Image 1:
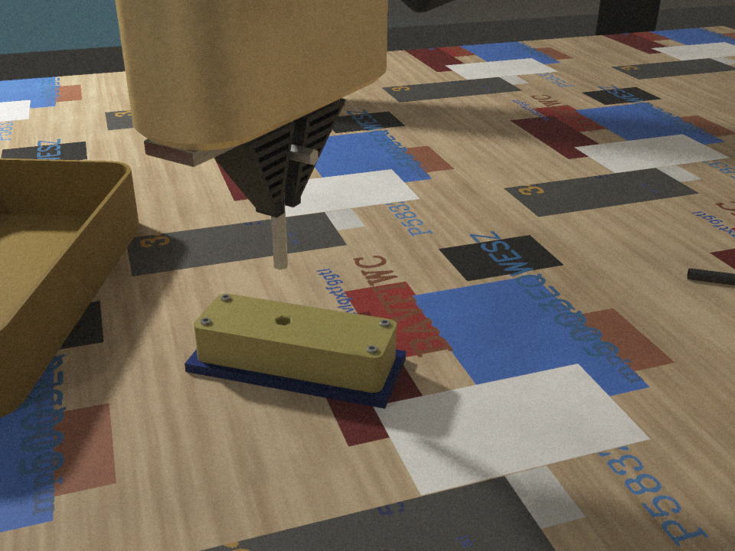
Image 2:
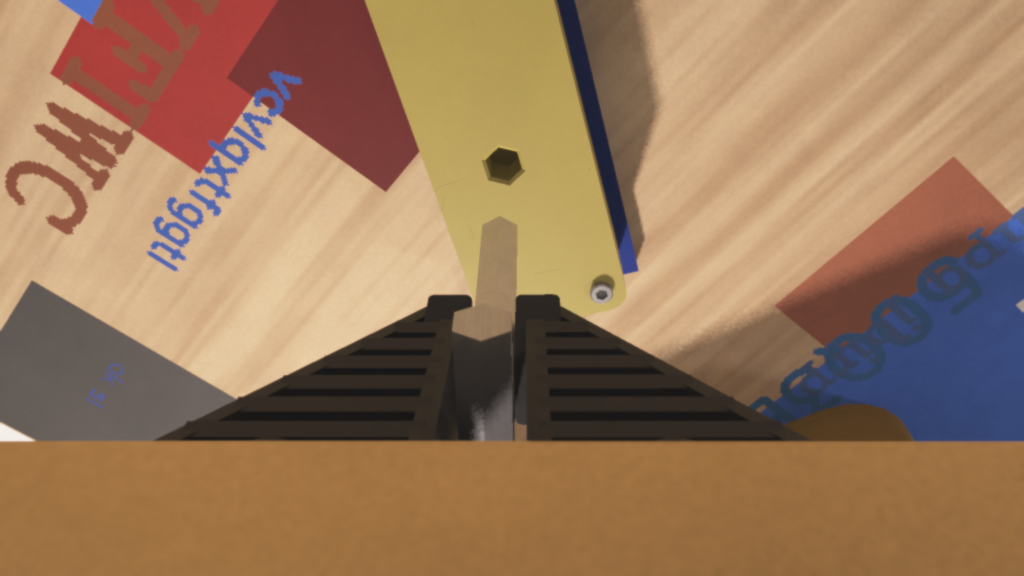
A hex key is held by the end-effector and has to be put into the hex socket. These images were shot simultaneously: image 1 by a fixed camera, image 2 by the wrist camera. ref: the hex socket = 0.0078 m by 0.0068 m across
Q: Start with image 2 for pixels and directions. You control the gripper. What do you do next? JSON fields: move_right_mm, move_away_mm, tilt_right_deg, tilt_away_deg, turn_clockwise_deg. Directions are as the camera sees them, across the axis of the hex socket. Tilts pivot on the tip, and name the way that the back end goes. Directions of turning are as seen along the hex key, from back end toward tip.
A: {"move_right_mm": 0.0, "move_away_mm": 0.0, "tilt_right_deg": 0, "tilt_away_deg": 0, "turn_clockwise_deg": -15}
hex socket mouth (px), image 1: (283, 320)
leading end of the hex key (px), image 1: (280, 266)
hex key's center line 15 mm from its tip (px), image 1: (279, 238)
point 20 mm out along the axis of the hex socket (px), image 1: (281, 284)
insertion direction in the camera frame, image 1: [-0.01, 0.87, 0.49]
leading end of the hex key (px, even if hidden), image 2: (500, 232)
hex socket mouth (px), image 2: (503, 165)
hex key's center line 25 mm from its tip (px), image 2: (495, 310)
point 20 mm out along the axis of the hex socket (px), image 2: (501, 208)
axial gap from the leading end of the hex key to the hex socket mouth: 30 mm
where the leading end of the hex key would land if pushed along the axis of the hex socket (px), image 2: (503, 165)
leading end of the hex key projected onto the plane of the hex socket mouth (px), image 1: (283, 320)
